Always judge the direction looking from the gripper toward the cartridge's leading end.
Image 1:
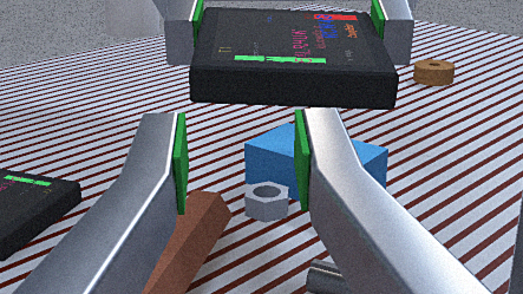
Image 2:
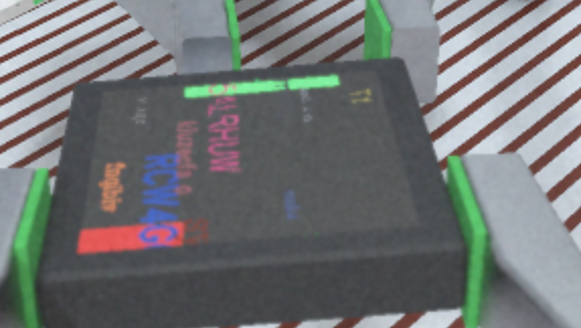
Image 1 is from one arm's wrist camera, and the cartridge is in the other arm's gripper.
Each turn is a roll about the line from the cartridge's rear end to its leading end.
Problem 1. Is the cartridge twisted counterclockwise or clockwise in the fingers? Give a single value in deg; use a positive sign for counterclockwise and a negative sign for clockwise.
+3
